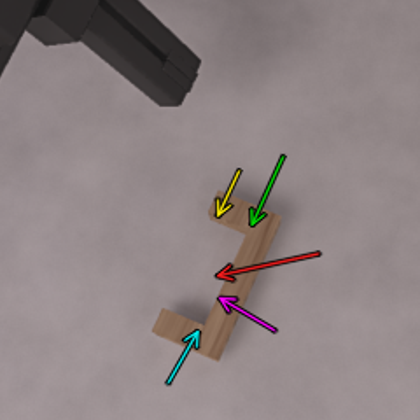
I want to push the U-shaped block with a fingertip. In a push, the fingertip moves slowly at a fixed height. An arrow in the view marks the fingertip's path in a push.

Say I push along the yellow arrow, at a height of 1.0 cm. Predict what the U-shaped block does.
It slides, and turns counterclockwise by about 10° (seen from above).
